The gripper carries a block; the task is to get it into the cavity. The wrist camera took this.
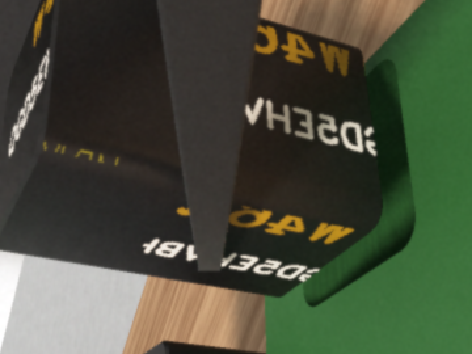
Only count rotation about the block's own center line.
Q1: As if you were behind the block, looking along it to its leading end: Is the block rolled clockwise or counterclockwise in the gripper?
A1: counterclockwise

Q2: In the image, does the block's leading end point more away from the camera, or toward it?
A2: away
